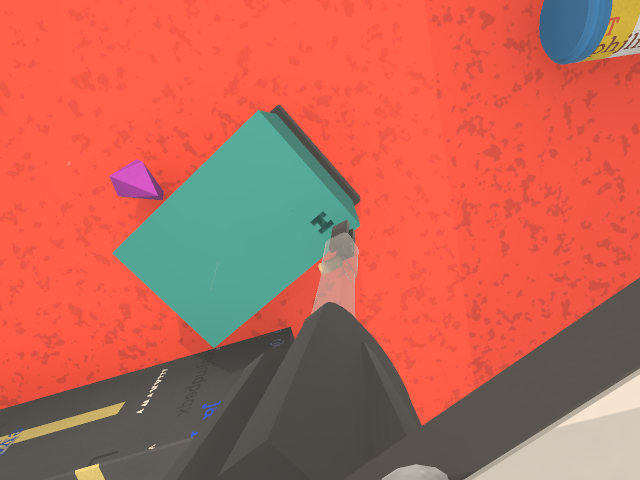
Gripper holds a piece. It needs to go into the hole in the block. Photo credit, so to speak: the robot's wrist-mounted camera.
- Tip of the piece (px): (344, 229)
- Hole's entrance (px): (322, 222)
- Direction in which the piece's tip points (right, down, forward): [0.10, -0.47, 0.88]
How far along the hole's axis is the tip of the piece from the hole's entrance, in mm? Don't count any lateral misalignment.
Hard to tell from nearly end-on: roughly 0 to 6 mm. A side view would help.
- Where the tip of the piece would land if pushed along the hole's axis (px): (344, 228)
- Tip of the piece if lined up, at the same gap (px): (322, 223)
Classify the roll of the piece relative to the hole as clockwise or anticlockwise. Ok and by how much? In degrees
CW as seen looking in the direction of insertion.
Clockwise, 11°
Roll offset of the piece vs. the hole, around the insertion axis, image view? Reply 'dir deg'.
cw 11
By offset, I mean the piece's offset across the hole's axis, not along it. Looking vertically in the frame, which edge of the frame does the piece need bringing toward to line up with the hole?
The top edge
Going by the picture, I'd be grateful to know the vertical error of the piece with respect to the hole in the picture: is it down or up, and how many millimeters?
Down, 2 mm
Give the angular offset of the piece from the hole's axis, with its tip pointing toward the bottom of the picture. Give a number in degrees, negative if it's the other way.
-12
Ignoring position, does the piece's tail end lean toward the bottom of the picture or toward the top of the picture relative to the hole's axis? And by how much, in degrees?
Down, 12°
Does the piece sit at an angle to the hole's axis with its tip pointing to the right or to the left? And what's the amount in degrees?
Right, 5°
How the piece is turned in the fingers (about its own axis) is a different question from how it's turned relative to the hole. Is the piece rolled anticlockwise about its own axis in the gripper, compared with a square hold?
No
